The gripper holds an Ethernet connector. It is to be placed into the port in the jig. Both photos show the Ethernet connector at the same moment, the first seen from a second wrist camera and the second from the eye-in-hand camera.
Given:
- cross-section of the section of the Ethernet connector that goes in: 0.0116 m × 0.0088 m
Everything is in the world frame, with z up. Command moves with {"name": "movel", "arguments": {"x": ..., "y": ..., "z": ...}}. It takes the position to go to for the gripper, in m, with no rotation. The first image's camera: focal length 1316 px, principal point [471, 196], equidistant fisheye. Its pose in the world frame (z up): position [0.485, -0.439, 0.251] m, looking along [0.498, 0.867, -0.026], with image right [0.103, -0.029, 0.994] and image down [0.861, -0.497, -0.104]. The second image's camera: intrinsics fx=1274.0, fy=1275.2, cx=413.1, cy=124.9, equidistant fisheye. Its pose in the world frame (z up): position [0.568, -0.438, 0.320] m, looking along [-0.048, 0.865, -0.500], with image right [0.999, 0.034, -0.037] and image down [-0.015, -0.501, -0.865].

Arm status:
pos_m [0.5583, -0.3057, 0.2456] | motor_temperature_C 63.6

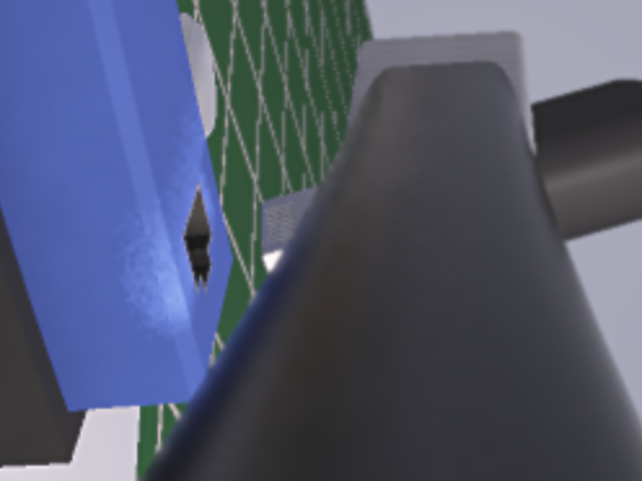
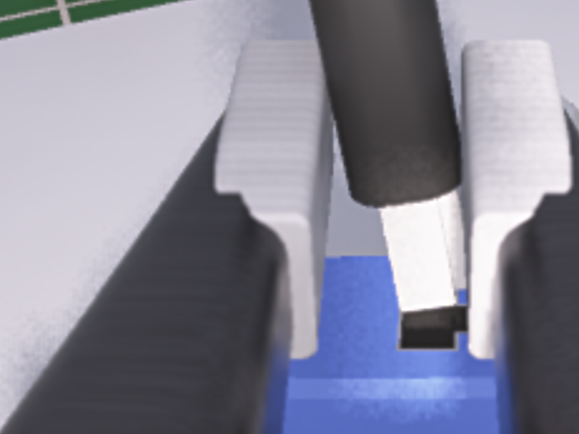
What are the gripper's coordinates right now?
[0.5583, -0.3057, 0.2456]

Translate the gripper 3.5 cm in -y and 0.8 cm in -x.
{"name": "movel", "arguments": {"x": 0.5503, "y": -0.3407, "z": 0.2456}}
